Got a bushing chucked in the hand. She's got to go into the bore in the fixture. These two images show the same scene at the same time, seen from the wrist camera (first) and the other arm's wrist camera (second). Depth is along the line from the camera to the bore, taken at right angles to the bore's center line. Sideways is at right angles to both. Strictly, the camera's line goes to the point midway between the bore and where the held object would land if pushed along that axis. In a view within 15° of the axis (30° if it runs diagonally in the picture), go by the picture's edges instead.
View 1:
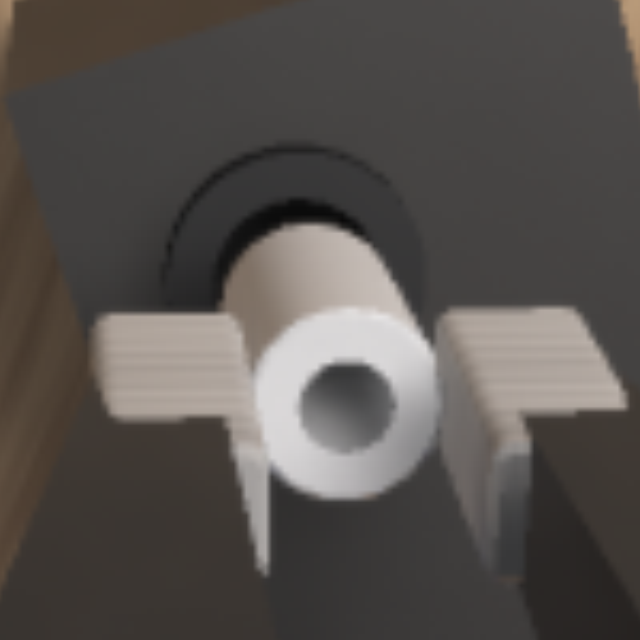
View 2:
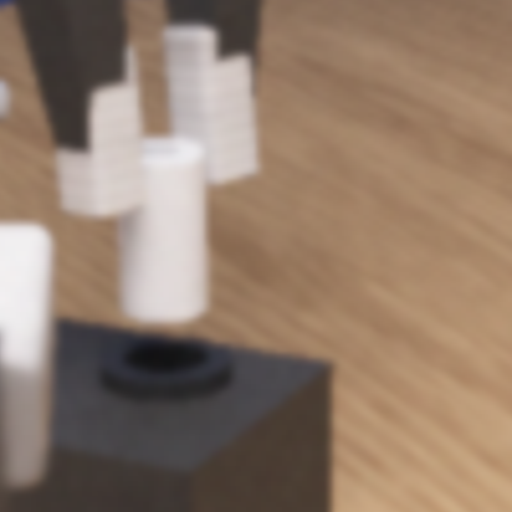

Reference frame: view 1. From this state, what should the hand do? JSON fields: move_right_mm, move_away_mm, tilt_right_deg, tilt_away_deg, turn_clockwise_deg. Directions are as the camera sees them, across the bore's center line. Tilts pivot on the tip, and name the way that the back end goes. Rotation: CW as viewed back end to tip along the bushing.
{"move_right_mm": 0.0, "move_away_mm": 0.0, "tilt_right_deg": 0, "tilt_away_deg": 0, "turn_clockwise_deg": 0}
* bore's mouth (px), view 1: [297, 282]
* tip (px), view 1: [308, 309]
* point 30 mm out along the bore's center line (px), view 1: [345, 403]
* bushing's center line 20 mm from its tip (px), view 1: [341, 392]
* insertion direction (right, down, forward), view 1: [-0.06, -0.34, 0.94]
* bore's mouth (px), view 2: [165, 357]
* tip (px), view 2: [164, 306]
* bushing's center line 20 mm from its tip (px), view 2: [160, 171]
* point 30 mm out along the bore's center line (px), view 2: [159, 156]
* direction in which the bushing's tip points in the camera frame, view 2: [0.01, 0.93, 0.37]
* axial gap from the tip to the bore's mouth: 0.78 cm
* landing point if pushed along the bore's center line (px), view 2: [165, 357]
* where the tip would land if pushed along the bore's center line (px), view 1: [297, 282]
